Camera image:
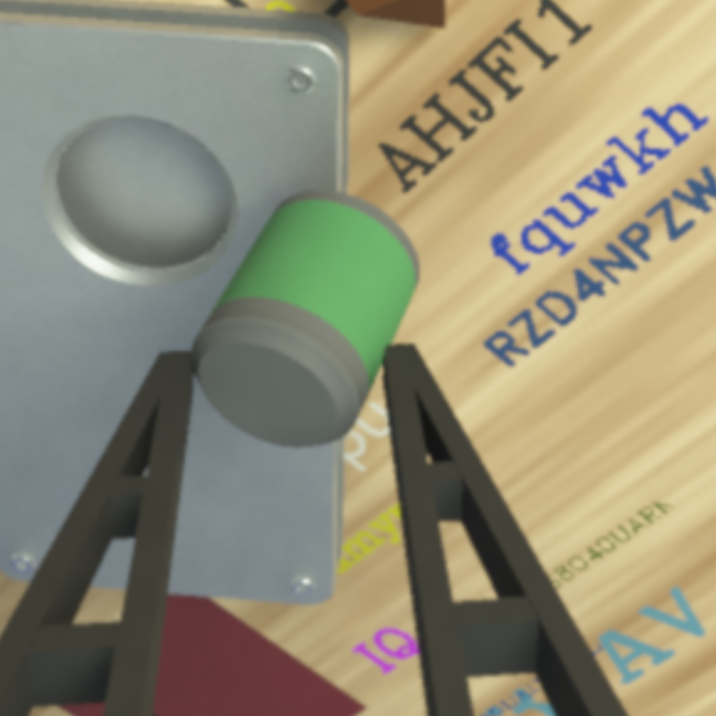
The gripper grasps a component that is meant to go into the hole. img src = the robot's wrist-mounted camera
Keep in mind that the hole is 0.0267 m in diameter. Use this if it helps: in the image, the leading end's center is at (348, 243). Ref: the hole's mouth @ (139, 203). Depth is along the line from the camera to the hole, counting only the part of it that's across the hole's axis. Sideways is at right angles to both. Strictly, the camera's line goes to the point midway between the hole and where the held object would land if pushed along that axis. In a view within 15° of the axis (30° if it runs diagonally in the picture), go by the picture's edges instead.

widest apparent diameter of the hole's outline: 183 px
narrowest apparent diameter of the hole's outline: 149 px
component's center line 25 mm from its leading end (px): (277, 377)
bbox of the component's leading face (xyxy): [287, 192, 410, 291]
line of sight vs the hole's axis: 36°
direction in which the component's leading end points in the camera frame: [0.29, -0.55, 0.78]
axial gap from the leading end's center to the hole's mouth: 7.7 mm
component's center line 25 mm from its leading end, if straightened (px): (321, 357)
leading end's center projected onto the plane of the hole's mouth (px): (355, 214)
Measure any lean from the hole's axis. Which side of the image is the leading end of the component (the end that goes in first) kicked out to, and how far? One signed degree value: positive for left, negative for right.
-9°
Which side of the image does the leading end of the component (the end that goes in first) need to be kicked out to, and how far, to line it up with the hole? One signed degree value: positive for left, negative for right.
9°
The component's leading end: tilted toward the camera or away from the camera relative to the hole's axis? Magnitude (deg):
toward, 15°
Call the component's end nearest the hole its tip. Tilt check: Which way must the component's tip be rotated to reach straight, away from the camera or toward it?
The tip must be rotated 15° away from the camera.
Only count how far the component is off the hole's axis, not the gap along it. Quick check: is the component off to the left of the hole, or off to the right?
It's off to the right.
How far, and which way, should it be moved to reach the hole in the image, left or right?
29.8 mm left
